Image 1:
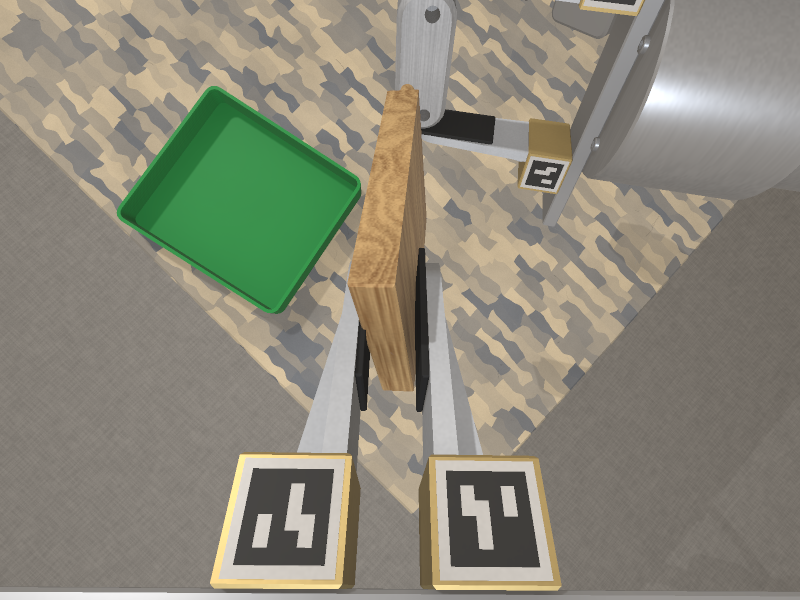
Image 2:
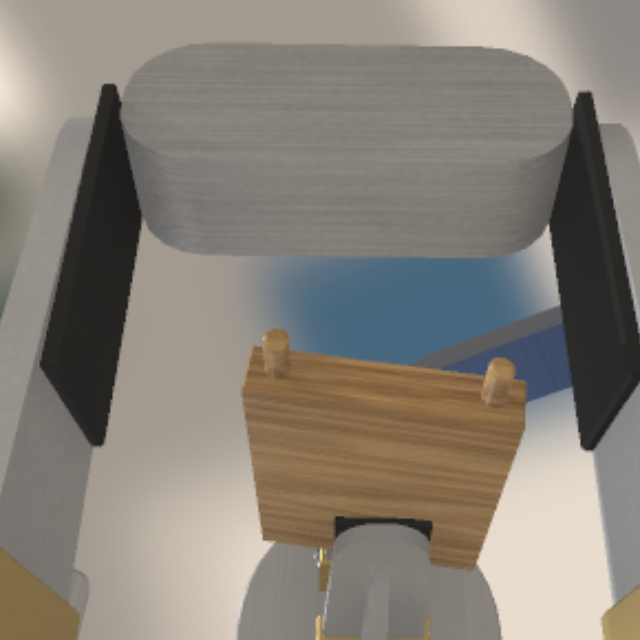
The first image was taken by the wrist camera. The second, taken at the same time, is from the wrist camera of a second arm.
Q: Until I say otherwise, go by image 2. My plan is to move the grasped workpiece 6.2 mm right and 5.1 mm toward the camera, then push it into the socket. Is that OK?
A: No. That move goes the wrong way. Tilt the grasped workpiece's back end 4° toward the camera, pivoting on its leading end. Turn it 8° clockwise, as seen from its back end. Shift the grasped workpiece 6.2 mm left and 5.1 mm toward the camera. Then guide it straight in.

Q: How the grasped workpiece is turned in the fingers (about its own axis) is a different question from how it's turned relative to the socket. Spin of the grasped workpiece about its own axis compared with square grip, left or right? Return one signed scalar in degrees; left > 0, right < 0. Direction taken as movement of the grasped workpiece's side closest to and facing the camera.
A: 7
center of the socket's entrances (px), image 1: (427, 69)
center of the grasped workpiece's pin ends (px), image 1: (412, 143)
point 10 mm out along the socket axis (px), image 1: (428, 84)
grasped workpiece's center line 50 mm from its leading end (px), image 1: (397, 264)
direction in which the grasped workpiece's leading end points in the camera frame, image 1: [0.08, -0.81, 0.58]
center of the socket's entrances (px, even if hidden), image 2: (346, 214)
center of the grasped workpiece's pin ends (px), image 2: (388, 351)
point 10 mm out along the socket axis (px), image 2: (345, 270)
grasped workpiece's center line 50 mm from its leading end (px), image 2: (374, 491)
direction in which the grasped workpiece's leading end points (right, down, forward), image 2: [0.03, -0.65, -0.76]
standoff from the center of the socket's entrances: 34.1 mm
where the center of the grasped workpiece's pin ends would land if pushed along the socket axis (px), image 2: (399, 186)
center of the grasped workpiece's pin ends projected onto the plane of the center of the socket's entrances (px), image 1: (412, 87)
